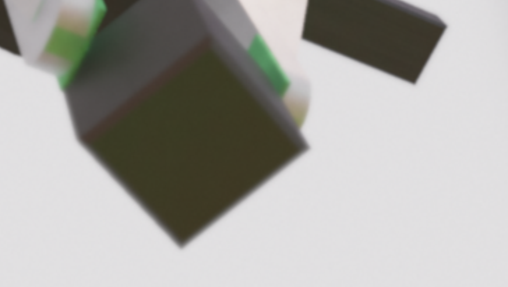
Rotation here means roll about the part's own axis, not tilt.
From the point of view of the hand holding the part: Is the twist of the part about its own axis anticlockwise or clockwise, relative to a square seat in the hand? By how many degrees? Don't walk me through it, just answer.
26° anticlockwise
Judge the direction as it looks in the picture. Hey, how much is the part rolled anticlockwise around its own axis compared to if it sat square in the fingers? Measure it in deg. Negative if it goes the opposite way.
-26
